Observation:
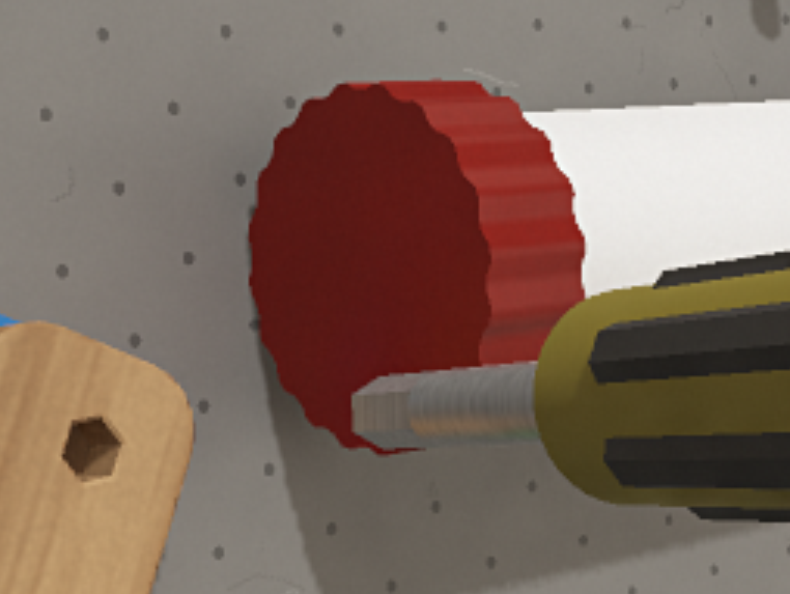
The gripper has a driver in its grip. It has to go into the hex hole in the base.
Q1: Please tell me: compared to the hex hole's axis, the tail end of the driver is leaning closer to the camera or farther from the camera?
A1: Closer
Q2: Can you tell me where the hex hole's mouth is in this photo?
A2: [93, 450]
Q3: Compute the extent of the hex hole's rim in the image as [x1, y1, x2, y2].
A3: [65, 419, 122, 481]
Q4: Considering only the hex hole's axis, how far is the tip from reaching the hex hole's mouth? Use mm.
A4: 44.4 mm
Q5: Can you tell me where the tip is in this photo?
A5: [379, 412]
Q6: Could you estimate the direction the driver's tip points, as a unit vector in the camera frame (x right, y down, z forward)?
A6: [-0.41, 0.03, 0.91]
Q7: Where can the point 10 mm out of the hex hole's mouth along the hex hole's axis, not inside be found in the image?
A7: [148, 448]
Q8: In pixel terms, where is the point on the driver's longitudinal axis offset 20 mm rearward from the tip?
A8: [513, 404]
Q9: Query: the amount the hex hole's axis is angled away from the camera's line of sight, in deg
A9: 27
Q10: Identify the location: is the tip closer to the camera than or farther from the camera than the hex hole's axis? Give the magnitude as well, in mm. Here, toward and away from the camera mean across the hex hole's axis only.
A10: 0.1 mm closer
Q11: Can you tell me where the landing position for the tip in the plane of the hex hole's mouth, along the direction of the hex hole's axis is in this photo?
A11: [91, 430]
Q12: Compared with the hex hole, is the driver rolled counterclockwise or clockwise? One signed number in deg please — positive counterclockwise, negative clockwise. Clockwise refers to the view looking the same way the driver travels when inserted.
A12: 21
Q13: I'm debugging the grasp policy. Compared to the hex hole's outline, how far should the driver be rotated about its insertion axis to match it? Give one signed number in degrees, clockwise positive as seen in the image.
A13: 21°
